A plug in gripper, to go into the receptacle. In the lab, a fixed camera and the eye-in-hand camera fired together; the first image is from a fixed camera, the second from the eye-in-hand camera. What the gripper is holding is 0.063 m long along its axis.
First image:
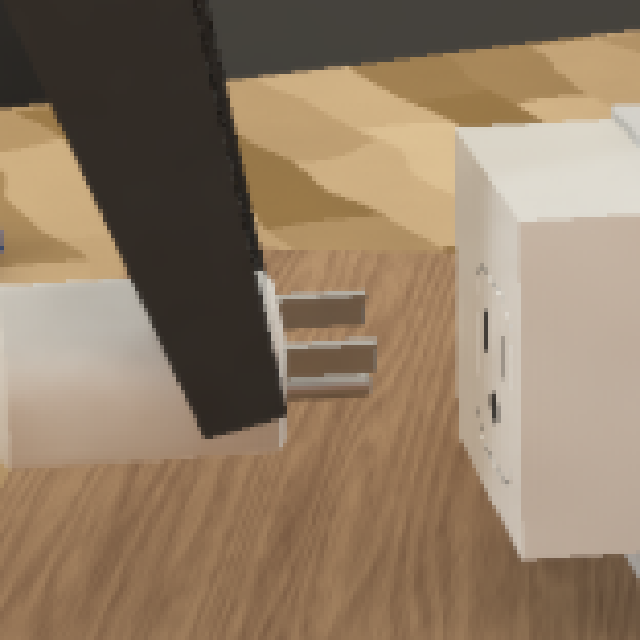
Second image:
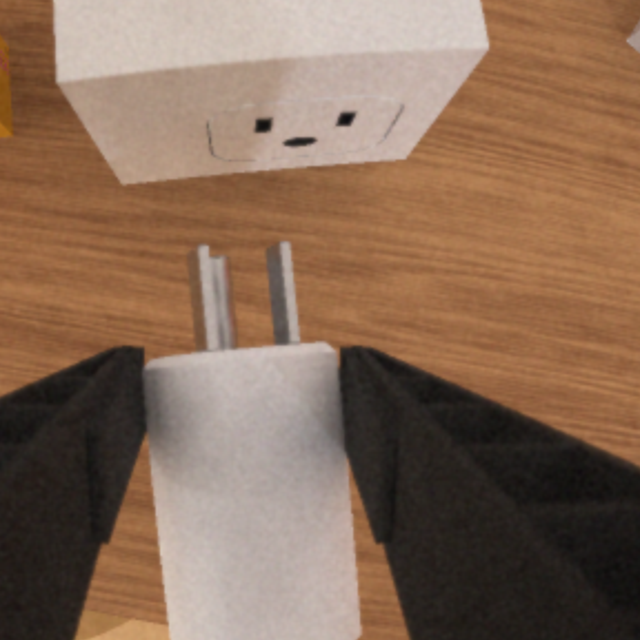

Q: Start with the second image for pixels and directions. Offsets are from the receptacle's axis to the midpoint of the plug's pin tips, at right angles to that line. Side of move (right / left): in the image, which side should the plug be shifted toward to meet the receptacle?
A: Right
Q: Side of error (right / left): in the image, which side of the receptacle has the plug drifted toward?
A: Left
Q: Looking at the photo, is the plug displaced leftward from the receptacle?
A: Yes
